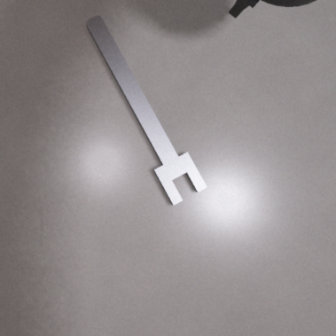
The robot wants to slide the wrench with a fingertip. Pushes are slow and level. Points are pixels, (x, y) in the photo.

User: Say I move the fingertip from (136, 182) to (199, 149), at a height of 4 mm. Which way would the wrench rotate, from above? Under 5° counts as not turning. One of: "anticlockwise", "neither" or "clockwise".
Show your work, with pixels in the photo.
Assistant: In the photo, it goes mostly right.
The center of mass is at (144, 114).
The push's line passes below the center of mass.
Pushing right, below the center of mass, turns it counterclockwise.
Answer: anticlockwise
